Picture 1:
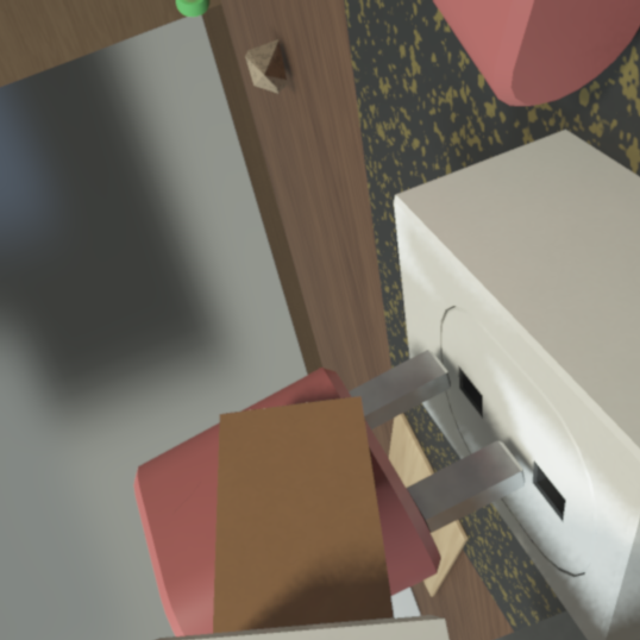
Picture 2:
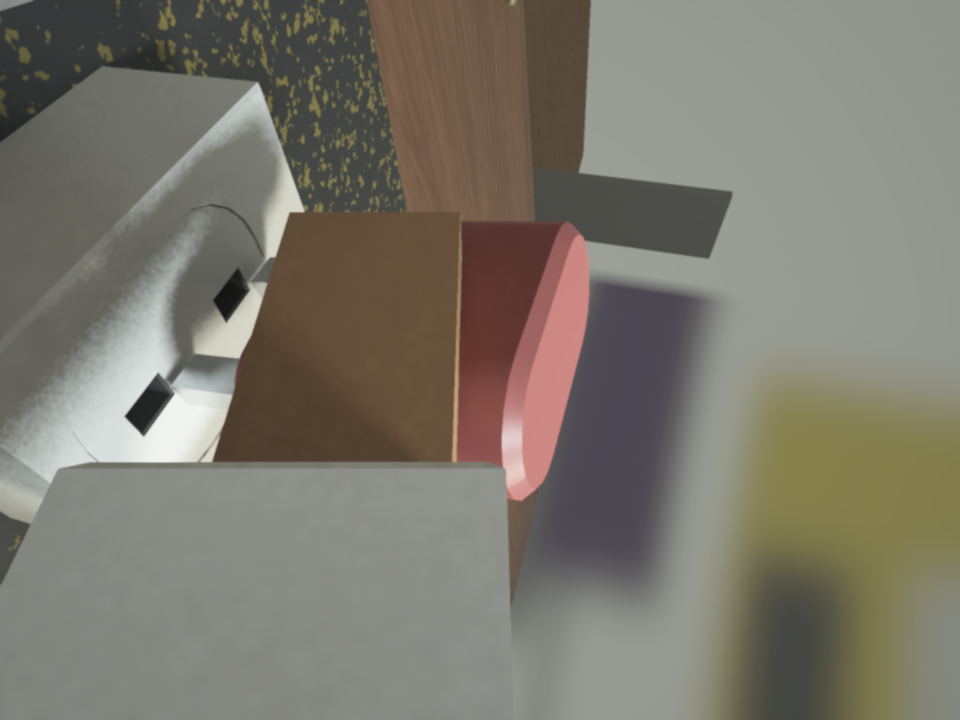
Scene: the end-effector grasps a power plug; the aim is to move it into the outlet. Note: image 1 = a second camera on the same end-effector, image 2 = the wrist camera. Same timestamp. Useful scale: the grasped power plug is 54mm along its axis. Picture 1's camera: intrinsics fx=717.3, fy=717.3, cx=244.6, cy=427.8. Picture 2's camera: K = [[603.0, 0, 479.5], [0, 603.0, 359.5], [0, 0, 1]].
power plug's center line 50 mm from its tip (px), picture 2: (533, 350)

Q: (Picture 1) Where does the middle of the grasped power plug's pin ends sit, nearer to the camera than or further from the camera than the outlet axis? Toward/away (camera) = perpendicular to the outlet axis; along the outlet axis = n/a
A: further
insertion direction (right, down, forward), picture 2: [-0.96, -0.19, 0.22]
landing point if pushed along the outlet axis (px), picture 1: (486, 406)
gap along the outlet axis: 1.9 mm
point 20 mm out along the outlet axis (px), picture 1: (382, 486)
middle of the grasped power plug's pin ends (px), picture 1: (475, 411)
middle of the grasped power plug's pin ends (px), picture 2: (228, 324)
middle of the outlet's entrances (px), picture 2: (194, 346)
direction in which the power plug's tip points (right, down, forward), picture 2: [-0.93, -0.09, 0.35]
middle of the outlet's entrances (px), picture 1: (506, 437)

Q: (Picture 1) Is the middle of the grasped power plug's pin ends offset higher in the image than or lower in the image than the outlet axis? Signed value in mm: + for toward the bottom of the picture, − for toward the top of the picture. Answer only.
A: -5.4

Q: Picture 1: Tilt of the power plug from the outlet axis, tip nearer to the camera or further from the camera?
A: nearer

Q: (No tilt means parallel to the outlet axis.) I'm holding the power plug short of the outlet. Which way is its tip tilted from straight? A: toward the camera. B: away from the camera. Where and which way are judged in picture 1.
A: A
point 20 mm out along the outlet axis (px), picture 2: (312, 371)
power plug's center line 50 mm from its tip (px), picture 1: (193, 557)
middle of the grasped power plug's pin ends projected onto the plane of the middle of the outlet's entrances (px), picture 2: (218, 322)

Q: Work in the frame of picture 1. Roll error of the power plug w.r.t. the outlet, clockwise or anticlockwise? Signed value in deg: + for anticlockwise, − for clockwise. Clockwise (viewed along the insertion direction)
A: -1

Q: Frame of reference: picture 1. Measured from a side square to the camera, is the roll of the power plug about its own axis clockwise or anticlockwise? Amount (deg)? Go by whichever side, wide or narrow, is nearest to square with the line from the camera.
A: anticlockwise, 36°

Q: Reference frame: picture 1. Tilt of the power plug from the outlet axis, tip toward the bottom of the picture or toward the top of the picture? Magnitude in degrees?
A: up, 6°
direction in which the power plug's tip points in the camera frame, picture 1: [0.88, -0.47, -0.10]

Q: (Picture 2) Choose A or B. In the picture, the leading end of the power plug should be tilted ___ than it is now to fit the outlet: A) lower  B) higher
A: B
